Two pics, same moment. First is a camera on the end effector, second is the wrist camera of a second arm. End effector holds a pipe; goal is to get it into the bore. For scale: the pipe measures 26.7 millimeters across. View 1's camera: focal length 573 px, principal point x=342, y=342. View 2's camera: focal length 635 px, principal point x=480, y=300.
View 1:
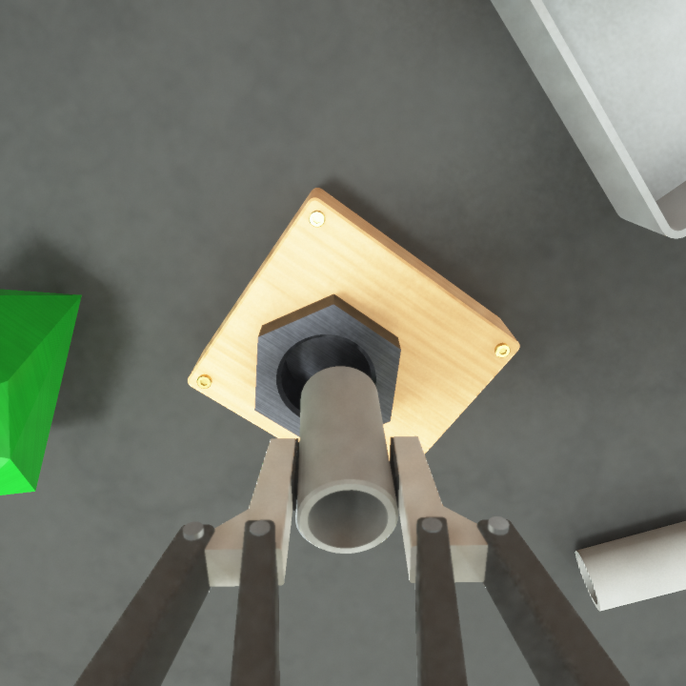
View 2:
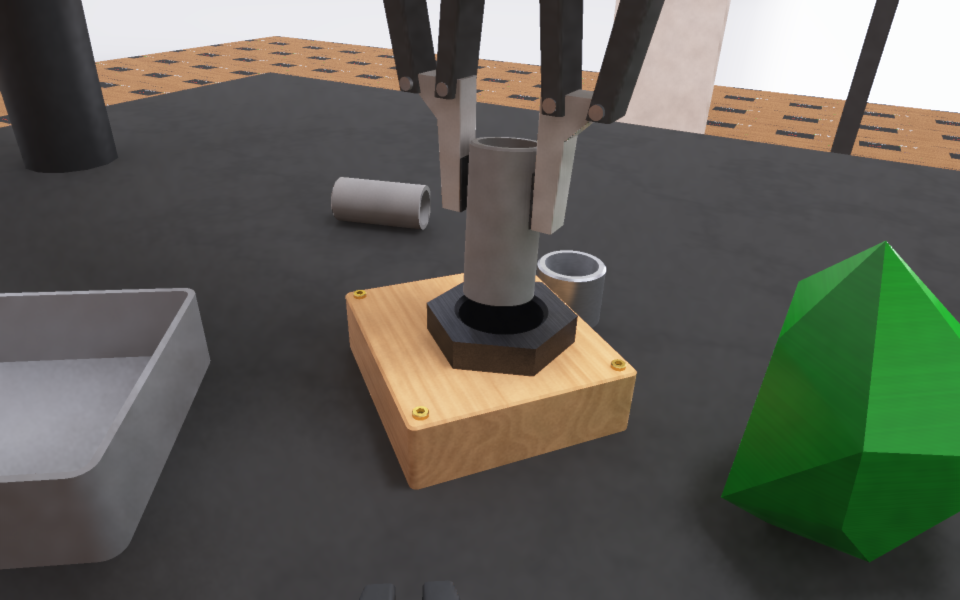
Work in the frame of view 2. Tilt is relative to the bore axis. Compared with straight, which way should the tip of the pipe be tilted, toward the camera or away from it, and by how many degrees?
Away from the camera, 6.8°
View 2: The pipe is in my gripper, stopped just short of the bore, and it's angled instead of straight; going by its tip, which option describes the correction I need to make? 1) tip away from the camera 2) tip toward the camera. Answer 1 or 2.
1
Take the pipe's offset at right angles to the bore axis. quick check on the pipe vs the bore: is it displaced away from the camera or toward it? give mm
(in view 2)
away from the camera, 7.0 mm
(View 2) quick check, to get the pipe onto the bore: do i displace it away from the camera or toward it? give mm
toward the camera, 7.0 mm
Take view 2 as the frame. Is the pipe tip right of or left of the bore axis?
Left
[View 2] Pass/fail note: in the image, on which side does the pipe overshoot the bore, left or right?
Left
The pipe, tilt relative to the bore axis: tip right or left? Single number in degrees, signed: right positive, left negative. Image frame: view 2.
-1.3
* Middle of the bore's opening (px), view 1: x=326, y=380
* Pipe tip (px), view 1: x=339, y=399
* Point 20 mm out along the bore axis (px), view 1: x=325, y=408
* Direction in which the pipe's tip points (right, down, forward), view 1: [-0.04, -0.49, 0.87]
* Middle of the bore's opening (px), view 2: x=501, y=309
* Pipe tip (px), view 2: x=498, y=292
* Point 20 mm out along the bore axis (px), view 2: x=503, y=260
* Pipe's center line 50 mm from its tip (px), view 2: x=507, y=158
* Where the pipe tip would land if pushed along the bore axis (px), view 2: x=498, y=299
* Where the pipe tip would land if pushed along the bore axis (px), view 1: x=339, y=394
